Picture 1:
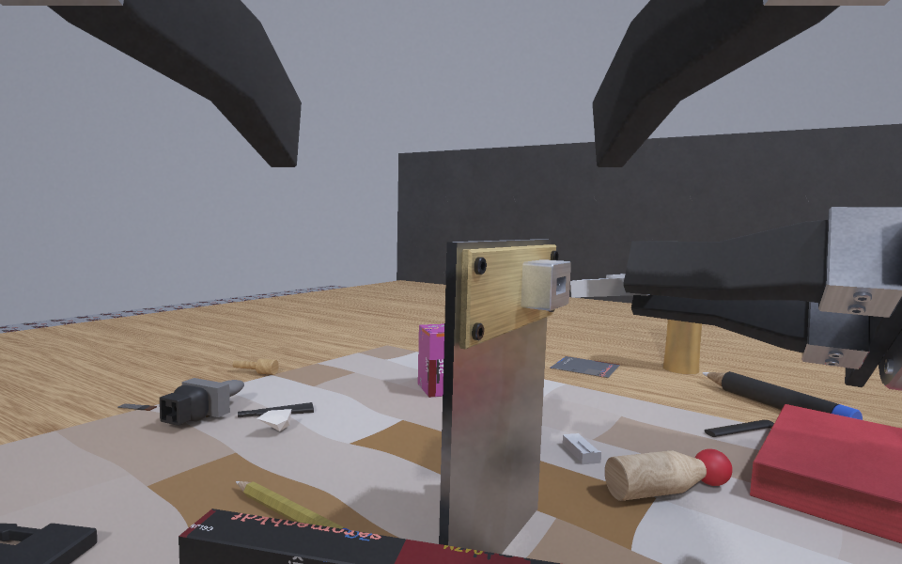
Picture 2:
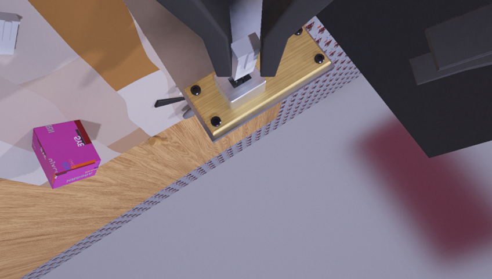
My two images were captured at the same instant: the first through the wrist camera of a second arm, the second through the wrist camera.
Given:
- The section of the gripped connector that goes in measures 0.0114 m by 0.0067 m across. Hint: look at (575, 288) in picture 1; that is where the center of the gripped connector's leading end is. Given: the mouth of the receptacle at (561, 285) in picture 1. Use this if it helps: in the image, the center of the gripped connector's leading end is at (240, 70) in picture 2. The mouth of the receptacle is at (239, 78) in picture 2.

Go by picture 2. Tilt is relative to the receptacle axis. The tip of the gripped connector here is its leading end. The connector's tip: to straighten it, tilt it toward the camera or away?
Toward, by 5.6°.
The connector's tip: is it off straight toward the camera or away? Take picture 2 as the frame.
Away, by 5.6°.
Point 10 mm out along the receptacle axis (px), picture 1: (584, 287)
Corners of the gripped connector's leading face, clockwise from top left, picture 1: (570, 281), (579, 280), (580, 295), (571, 297)
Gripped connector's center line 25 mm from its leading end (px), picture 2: (245, 49)
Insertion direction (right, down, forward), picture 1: [-0.86, -0.08, 0.51]
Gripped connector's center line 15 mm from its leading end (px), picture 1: (612, 286)
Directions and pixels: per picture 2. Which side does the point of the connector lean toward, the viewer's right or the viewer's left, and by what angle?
The viewer's left, 6.2°
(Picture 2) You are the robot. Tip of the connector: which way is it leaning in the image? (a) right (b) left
b
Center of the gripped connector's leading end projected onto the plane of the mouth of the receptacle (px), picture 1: (560, 287)
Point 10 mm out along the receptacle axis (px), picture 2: (239, 70)
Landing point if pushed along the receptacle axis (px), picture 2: (241, 76)
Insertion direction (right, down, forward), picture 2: [0.00, 0.23, 0.97]
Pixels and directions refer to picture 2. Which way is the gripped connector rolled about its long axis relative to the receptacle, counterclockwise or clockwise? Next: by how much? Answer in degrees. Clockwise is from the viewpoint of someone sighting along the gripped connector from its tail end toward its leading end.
Clockwise, 2.4°
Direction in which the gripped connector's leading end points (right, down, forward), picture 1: [-0.83, 0.05, 0.56]
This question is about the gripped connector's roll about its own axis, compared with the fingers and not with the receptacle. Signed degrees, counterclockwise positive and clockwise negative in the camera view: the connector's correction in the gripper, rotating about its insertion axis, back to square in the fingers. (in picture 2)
-30.1°
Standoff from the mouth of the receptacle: 6.6 mm
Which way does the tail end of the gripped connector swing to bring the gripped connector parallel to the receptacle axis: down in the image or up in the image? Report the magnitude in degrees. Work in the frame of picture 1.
Down, 7.5°
